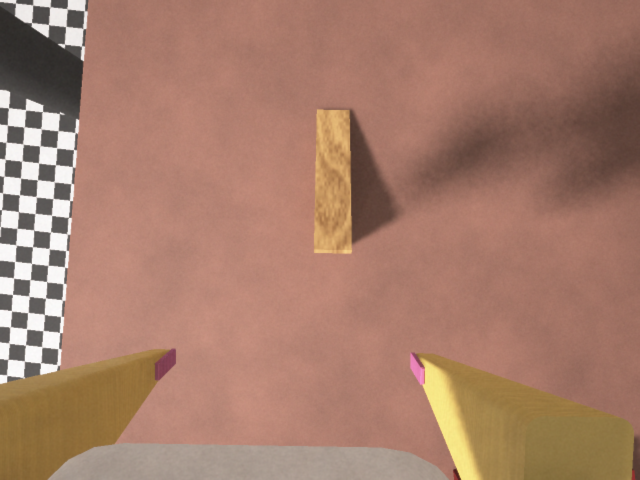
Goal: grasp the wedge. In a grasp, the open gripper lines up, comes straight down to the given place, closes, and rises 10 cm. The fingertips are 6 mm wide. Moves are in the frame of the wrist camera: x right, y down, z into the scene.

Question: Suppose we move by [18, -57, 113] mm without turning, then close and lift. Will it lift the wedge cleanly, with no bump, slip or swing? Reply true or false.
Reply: true

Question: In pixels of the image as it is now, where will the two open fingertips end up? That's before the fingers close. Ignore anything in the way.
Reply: [267, 217] and [398, 219]
